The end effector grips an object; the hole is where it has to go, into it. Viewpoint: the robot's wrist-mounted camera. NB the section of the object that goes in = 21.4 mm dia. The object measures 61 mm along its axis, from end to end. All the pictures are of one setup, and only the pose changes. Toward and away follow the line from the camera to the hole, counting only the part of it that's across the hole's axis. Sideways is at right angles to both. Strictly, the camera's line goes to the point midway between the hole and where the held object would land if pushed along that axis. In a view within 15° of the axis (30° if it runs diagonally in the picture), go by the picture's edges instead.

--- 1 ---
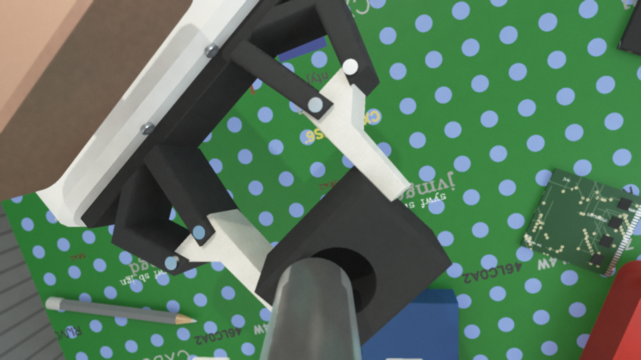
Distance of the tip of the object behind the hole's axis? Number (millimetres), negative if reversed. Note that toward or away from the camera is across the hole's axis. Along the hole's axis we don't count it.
2
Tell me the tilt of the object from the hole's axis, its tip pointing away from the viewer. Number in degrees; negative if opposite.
3
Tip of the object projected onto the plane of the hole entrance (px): (314, 290)
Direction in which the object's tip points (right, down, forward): [0.01, -0.20, 0.98]

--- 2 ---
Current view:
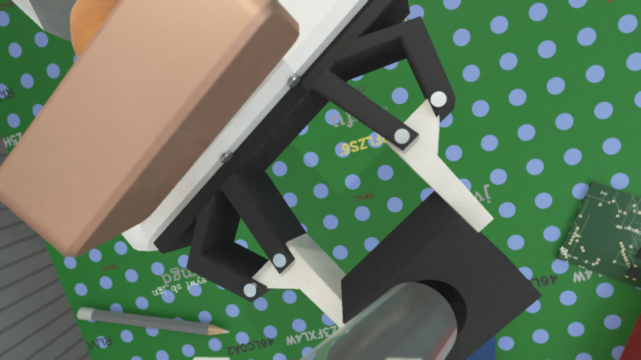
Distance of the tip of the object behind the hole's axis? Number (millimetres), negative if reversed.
-4
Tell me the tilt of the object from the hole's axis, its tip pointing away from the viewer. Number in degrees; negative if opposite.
20
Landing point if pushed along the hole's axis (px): (413, 305)
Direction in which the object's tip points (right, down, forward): [0.51, -0.08, 0.85]

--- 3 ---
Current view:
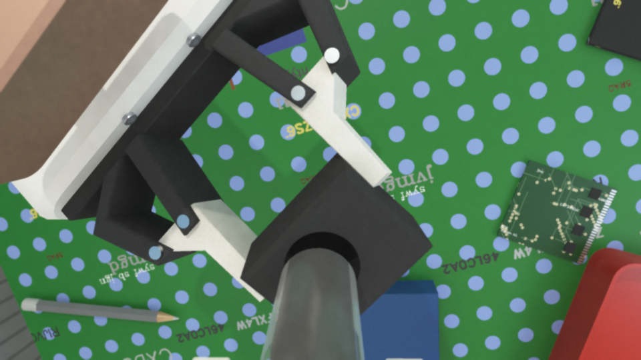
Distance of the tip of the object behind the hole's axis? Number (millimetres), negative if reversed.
2
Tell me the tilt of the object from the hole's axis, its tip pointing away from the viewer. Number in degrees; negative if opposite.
0
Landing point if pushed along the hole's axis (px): (317, 275)
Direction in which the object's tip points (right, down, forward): [0.03, -0.25, 0.97]

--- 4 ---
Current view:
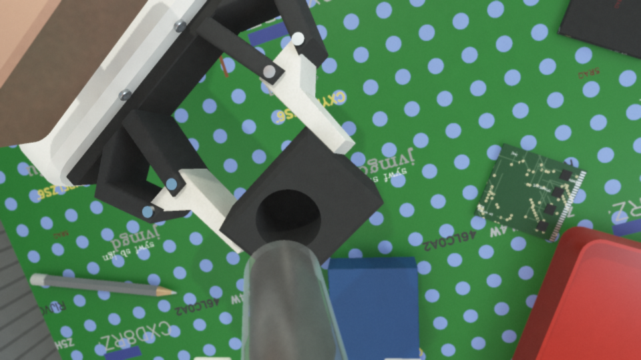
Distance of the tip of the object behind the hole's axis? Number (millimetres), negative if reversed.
5
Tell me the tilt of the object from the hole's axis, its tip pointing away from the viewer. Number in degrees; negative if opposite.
-1
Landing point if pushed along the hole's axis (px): (288, 234)
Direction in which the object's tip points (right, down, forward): [-0.15, -0.30, 0.94]

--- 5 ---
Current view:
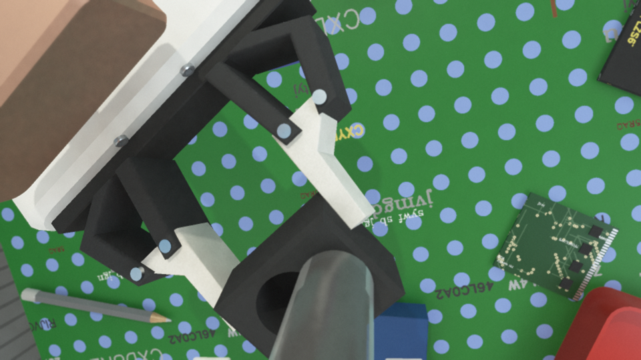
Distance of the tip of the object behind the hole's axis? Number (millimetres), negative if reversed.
-10
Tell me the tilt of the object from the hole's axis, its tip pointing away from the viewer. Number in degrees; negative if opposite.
0
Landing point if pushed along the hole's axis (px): (335, 279)
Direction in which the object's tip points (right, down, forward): [0.11, -0.24, 0.96]

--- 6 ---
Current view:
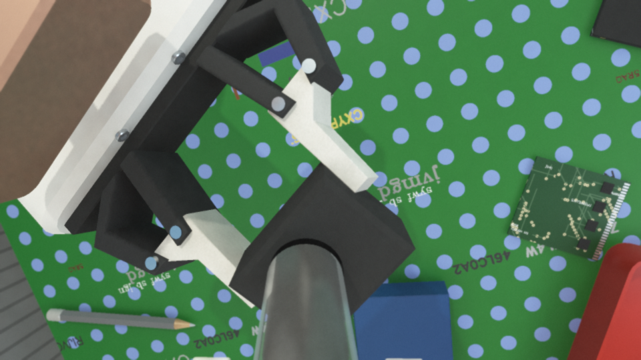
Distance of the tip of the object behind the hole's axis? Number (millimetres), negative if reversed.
-2
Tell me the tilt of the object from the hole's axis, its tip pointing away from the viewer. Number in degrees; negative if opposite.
-2
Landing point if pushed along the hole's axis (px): (306, 267)
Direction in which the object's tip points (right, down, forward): [-0.04, -0.28, 0.96]
